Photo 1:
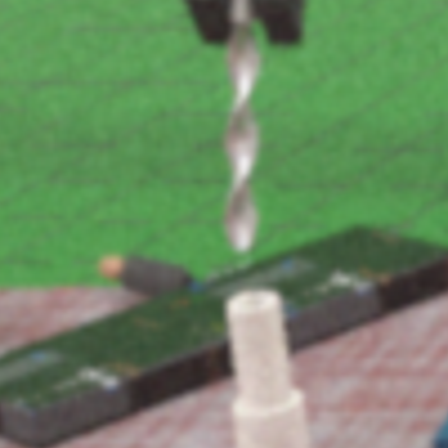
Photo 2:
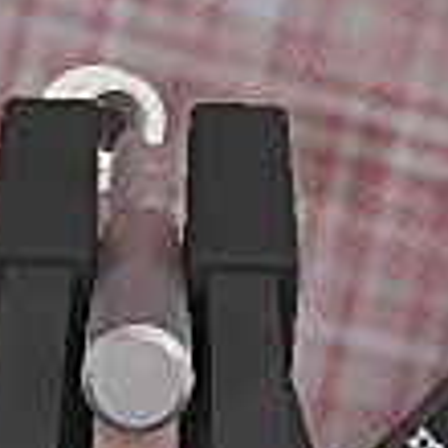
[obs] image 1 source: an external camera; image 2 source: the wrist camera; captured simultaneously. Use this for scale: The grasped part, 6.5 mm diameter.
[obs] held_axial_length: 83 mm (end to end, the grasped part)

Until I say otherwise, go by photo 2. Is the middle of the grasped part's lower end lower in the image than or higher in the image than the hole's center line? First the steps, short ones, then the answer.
Leading end at (143, 156), hole at (116, 121)
Gap along the axis ≈ 10.3 mm
Pushed straight in, it lands at (131, 158)
Its miss has a component of 36.5 px down in the image
Scale that way ≈ 9.56 px/mm
Offset = 36.5 / 9.56 = 3.8 mm
Answer: lower
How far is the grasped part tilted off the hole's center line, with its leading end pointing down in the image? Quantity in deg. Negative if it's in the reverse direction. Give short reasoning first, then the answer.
Leading end at (143, 156)
50 mm back along its center line: (140, 261)
If it were straight, that would be at (225, 145)
The difference has a component of 116.4 px down in the image
At about 13.52 px/mm, that's 116.4 / 13.52 = 8.6 mm
Its rear end leans asin(8.6 / 50) = 10° that way, so its leading end points up in the image
Answer: -10
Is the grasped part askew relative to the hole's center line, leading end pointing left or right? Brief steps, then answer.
Leading end at (143, 156)
50 mm back along its center line: (140, 261)
If it were straight, that would be at (225, 145)
The difference has a component of 83.2 px left
At about 13.23 px/mm, that's 83.2 / 13.23 = 6.3 mm
Its rear end leans asin(6.3 / 50) = 7° that way, so its leading end points right
Answer: right
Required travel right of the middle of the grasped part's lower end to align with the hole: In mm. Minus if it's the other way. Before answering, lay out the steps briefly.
Leading end at (143, 156), hole at (116, 121)
Gap along the axis ≈ 10.3 mm
Pushed straight in, it lands at (131, 158)
Its miss has a component of 15.4 px right
Scale that way ≈ 9.41 px/mm
Offset = 15.4 / 9.41 = 1.6 mm
Answer: -1.6
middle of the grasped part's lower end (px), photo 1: (240, 247)
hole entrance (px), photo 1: (252, 300)
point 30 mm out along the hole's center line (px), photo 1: (232, 158)
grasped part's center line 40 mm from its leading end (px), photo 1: (243, 50)
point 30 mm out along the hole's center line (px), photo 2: (152, 110)
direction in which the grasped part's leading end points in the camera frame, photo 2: [0.01, -0.11, 0.99]
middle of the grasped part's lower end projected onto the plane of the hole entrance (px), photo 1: (247, 295)
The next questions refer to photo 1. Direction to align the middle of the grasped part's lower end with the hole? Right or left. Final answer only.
right
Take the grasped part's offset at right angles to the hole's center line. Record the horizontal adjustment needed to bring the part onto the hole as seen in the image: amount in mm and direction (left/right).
0.9 mm right
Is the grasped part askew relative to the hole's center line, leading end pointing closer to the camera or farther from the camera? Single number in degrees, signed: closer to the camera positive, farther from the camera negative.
9
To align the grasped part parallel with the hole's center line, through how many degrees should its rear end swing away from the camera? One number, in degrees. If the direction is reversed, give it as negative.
-9
